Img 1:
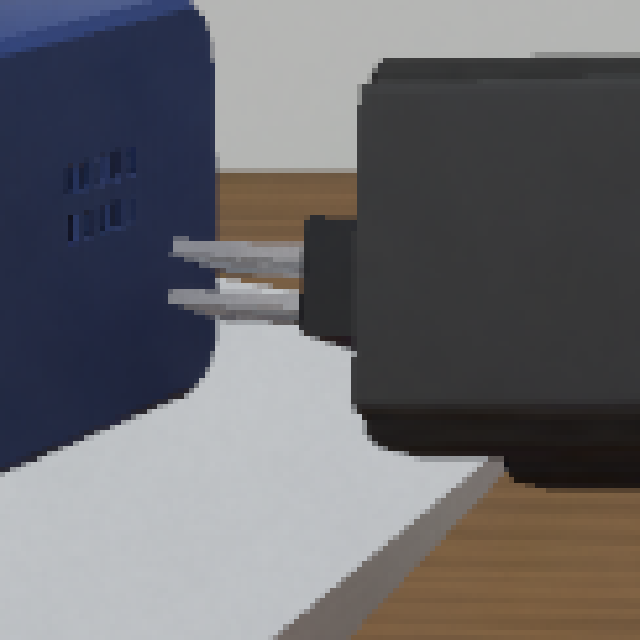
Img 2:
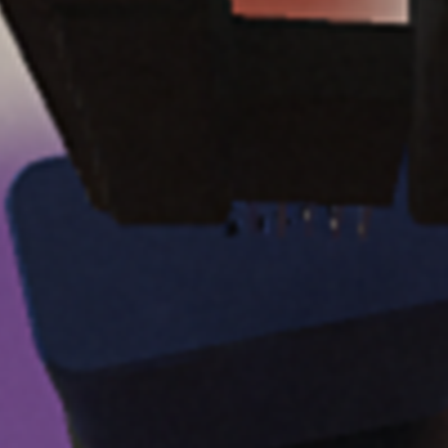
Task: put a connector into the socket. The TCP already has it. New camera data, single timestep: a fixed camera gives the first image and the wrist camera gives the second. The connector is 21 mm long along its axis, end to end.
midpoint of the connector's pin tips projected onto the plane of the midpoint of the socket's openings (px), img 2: [306, 249]
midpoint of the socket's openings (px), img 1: [102, 195]
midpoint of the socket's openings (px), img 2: [280, 205]
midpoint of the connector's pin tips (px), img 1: [198, 281]

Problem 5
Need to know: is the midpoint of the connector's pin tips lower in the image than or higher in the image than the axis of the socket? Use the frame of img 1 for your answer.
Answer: lower

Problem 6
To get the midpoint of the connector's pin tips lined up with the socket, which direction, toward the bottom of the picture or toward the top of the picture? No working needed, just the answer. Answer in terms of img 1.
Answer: up
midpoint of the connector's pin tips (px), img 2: [308, 220]
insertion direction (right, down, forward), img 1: [-0.94, 0.02, 0.34]

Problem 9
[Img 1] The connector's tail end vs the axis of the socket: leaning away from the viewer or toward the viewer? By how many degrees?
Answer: away, 2 degrees
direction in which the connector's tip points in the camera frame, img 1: [-0.95, -0.01, 0.31]

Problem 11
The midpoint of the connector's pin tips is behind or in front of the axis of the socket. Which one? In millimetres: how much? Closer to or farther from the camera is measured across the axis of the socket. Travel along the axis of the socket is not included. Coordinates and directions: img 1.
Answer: behind, 2.1 mm

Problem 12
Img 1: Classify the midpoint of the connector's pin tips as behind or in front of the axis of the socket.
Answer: behind
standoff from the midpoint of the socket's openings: 4.7 mm
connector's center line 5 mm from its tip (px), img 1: [290, 285]
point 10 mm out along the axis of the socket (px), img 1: [284, 197]

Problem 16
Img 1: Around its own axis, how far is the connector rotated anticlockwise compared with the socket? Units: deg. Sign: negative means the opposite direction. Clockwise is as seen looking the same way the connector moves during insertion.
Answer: -12
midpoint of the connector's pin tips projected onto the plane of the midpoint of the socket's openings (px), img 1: [113, 279]
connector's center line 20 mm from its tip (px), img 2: [323, 63]
